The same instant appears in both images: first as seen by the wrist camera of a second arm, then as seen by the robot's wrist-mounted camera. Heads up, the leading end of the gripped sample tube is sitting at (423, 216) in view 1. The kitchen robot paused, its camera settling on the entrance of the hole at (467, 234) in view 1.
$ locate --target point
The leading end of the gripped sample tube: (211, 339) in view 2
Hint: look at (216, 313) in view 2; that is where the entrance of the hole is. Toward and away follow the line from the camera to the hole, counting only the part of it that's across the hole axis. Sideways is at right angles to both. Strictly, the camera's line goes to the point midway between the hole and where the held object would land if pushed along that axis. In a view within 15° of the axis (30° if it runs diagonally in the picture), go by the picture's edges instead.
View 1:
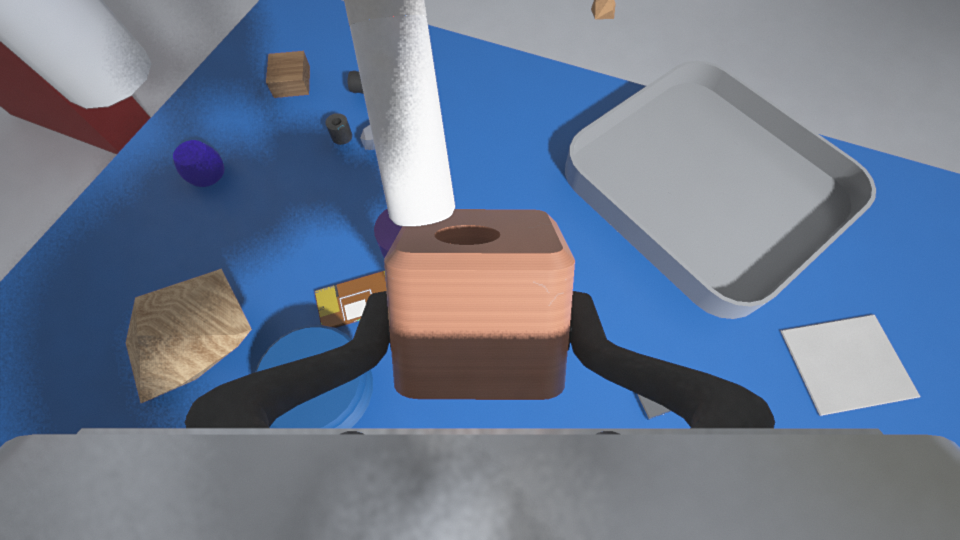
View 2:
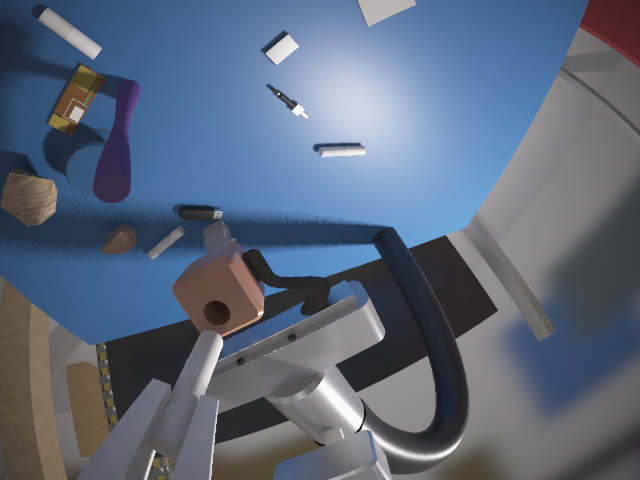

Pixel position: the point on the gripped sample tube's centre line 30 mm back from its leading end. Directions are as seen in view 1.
(389, 25)

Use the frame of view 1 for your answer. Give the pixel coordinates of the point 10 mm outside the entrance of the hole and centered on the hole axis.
(466, 183)

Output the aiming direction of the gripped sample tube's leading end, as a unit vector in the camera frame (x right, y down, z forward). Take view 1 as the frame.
[0.13, 0.91, 0.38]

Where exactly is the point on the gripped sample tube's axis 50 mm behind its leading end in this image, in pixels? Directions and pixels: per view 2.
(176, 423)

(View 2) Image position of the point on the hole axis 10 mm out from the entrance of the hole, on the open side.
(212, 323)

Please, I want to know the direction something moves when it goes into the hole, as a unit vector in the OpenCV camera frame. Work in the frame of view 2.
[-0.14, -0.24, 0.96]

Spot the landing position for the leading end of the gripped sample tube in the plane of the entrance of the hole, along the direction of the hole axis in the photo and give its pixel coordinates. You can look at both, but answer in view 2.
(213, 332)

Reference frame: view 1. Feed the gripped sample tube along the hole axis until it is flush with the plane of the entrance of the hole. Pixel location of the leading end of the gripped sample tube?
(424, 248)

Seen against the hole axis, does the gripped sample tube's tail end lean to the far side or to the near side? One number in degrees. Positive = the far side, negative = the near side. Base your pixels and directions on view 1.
0

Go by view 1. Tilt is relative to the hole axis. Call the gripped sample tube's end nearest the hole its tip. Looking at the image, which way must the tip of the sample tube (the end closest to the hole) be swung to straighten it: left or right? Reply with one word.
left

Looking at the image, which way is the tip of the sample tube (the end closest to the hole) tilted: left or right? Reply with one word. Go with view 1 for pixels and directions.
right

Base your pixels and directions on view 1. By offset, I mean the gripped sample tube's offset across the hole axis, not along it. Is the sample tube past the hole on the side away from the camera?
No

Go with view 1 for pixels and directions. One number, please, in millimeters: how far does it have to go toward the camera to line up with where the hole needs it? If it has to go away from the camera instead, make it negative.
-7.6 mm

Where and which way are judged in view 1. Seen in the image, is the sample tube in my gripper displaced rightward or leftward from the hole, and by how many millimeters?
Leftward, 8.0 mm

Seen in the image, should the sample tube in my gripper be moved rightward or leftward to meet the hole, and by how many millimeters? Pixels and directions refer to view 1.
Rightward, 8.0 mm
